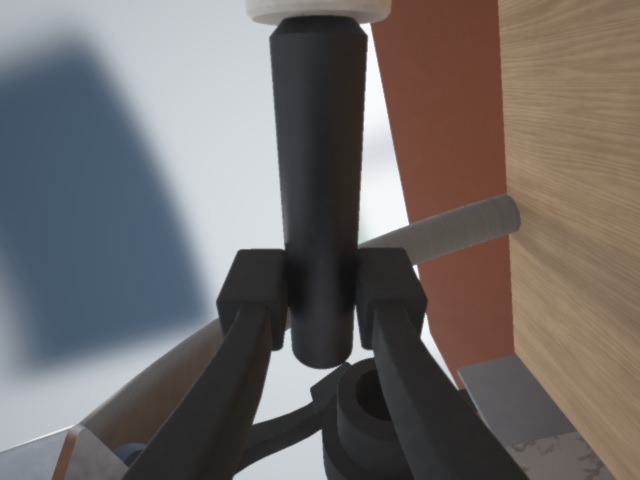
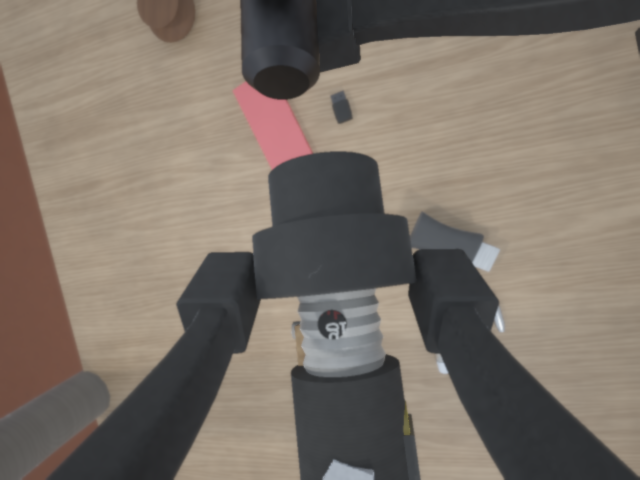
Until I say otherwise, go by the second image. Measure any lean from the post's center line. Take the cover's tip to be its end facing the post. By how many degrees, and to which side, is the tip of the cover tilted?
3° to the left
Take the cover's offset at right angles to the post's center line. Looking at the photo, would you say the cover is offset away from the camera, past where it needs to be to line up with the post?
Yes
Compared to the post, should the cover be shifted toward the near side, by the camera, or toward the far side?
Toward the near side, 12.7 mm.
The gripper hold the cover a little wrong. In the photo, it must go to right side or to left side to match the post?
Left side
